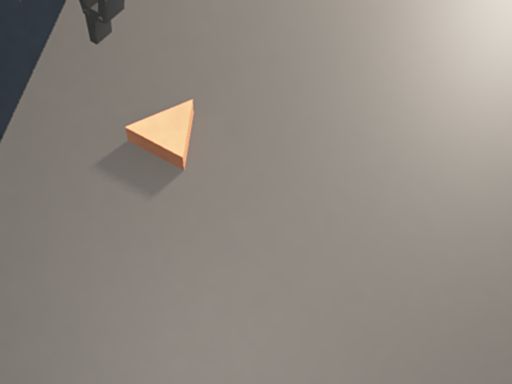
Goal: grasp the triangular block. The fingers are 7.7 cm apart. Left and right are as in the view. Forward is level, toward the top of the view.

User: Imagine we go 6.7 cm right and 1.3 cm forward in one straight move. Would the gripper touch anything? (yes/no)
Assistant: no
